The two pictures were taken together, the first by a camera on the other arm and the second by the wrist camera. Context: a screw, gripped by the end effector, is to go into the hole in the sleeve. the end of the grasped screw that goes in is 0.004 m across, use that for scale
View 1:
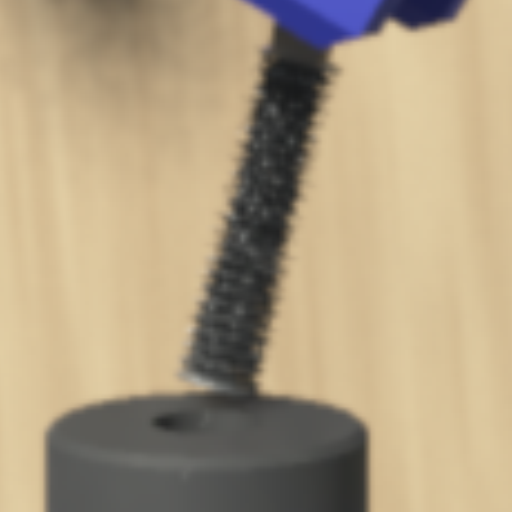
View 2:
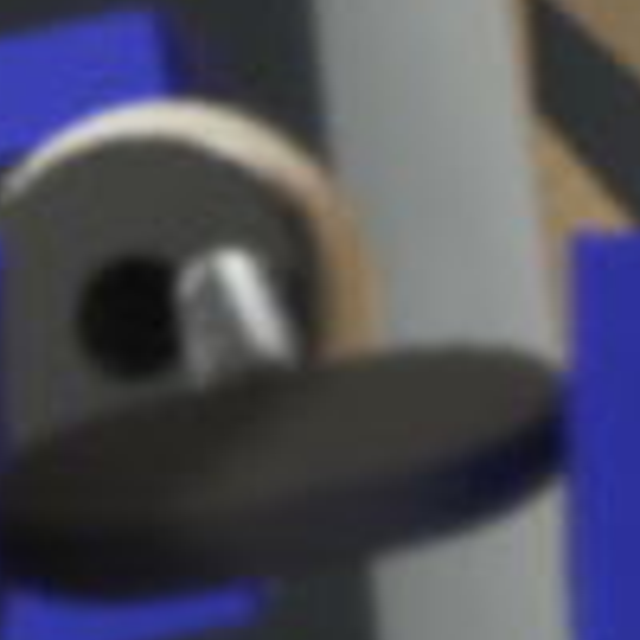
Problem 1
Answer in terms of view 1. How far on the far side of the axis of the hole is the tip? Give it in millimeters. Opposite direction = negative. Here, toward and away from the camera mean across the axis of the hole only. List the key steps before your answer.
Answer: Tip at (216, 386), hole at (207, 421)
Gap along the axis ≈ 0.8 mm
Pushed straight in, it lands at (216, 403)
Its miss has a component of 17.9 px to the far side
Scale that way ≈ 4.89 px/mm
Offset = 17.9 / 4.89 = 3.7 mm
=> 3.7
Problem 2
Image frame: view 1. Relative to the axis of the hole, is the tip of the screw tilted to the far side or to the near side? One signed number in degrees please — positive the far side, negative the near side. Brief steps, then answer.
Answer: If it were straight, the screw would be seen about 79° from end-on
It's seen about 84° from end-on
Its back end leans 84 - 79 = 5° to the far side, so its tip points to the near side
=> -5
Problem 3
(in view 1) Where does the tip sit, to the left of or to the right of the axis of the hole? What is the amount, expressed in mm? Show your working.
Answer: Tip at (216, 386), hole at (207, 421)
Gap along the axis ≈ 0.8 mm
Pushed straight in, it lands at (216, 403)
Its miss has a component of 9.3 px right
Scale that way ≈ 23.28 px/mm
Offset = 9.3 / 23.28 = 0.4 mm
=> Right, 0.4 mm
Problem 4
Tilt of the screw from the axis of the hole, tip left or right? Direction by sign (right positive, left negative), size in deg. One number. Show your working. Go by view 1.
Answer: Tip at (216, 386)
10 mm back along its center line: (273, 162)
If it were straight, that would be at (216, 155)
The difference has a component of 57.7 px right
At about 23.18 px/mm, that's 57.7 / 23.18 = 2.5 mm
Its back end leans asin(2.5 / 10) = 14° that way, so its tip points left
=> -14
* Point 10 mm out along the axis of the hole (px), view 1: (206, 182)
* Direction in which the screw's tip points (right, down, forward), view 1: [-0.25, 0.96, 0.08]
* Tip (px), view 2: (231, 303)
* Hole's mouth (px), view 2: (135, 318)
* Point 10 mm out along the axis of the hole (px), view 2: (107, 324)
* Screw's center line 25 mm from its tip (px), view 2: (297, 514)
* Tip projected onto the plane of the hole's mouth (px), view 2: (232, 303)
